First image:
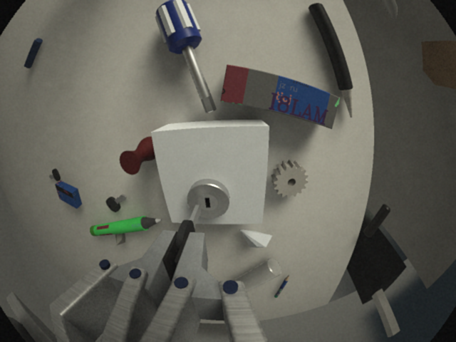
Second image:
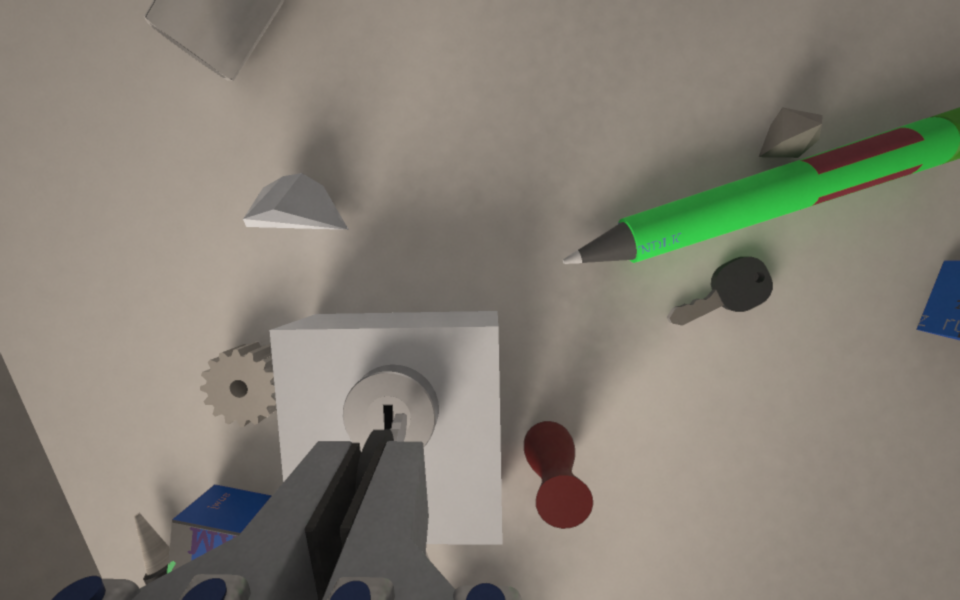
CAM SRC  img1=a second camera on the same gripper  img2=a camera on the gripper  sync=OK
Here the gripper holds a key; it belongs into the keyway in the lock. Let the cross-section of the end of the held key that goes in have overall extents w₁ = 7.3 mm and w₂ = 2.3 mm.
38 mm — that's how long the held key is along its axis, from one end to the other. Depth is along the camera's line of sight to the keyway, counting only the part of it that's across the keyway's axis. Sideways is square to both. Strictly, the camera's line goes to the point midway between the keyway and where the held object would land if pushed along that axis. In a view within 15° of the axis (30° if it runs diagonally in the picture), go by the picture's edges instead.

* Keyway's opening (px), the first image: (207, 202)
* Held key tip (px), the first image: (199, 206)
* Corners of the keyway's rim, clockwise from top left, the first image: (204, 197), (209, 197), (210, 207), (206, 207)
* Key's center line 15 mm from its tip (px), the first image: (193, 222)
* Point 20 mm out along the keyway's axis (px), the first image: (202, 223)
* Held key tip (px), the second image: (402, 418)
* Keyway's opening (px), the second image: (388, 417)
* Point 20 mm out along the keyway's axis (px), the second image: (365, 454)
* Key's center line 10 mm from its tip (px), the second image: (395, 436)
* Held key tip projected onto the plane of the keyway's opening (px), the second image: (405, 414)
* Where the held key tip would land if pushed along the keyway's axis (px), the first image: (200, 203)

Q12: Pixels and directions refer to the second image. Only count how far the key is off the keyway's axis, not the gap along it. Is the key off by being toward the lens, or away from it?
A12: Toward the lens, 3.5 mm.

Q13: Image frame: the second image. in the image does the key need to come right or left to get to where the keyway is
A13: left

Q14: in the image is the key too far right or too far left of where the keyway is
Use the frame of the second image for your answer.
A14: too far right
